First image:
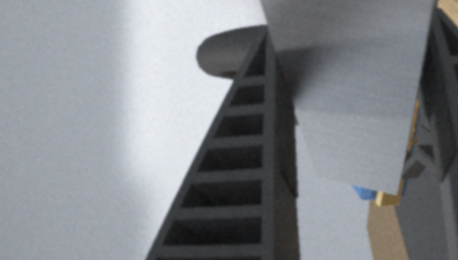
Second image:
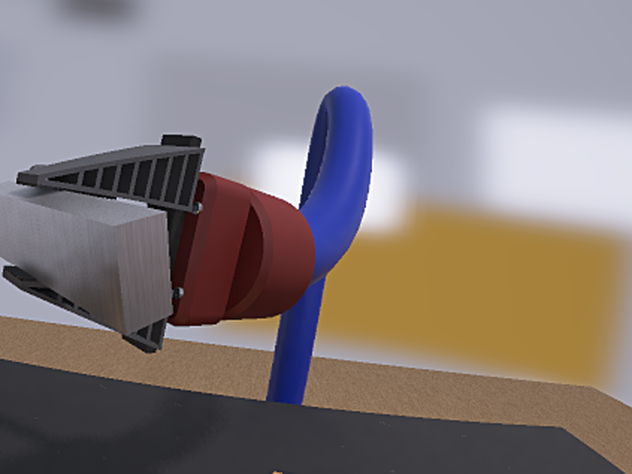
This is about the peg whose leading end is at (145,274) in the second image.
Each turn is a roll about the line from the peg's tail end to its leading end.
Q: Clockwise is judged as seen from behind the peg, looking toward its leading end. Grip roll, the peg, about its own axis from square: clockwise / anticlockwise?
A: Clockwise
